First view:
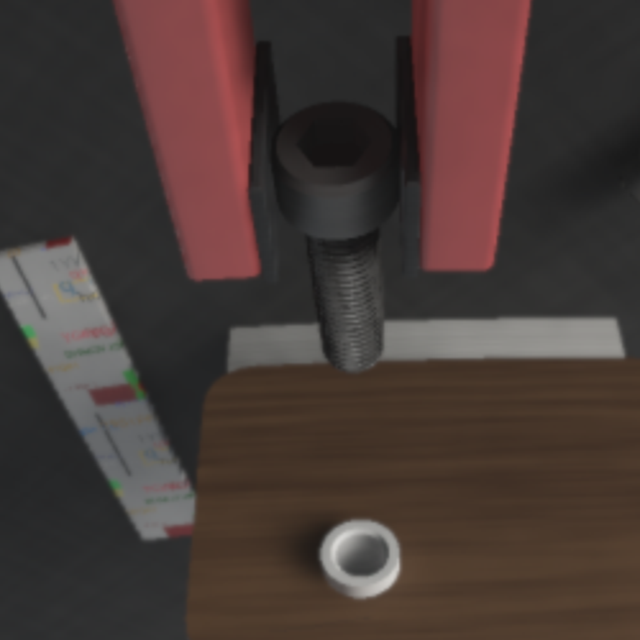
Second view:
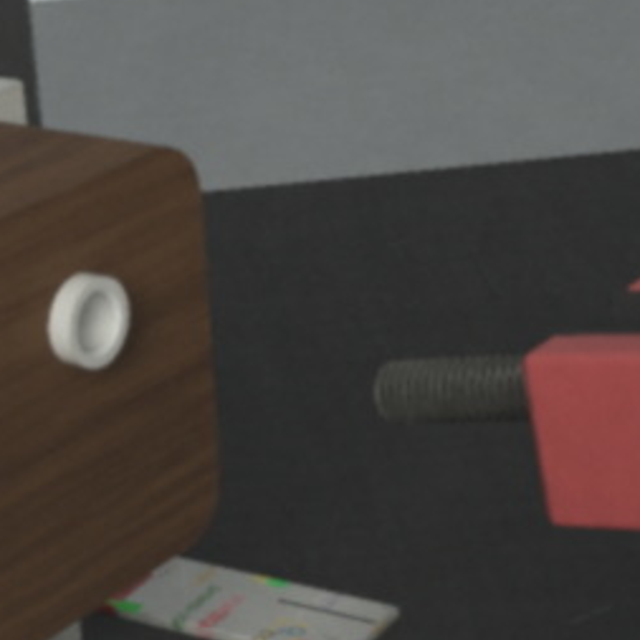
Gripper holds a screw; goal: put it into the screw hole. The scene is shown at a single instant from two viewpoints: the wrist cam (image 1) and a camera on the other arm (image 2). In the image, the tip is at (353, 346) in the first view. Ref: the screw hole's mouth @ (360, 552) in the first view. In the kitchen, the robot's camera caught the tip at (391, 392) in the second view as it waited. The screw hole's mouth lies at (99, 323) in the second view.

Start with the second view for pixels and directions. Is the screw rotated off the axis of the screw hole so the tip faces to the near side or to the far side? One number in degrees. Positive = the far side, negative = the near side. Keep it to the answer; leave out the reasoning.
+5
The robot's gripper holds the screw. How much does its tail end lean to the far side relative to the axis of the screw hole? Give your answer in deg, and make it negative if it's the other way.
-5
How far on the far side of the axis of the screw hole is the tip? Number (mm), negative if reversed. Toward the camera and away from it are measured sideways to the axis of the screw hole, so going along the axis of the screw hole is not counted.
-0.6
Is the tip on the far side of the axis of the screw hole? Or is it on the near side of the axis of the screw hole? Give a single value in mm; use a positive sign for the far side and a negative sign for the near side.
-0.6
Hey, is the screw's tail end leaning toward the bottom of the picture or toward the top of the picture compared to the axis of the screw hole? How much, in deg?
12° up
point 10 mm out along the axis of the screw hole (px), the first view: (358, 518)
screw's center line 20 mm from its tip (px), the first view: (344, 255)
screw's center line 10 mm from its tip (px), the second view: (460, 389)
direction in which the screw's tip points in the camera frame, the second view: [-0.72, -0.05, 0.69]
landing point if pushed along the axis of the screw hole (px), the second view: (95, 325)
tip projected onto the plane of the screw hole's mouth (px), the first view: (364, 552)
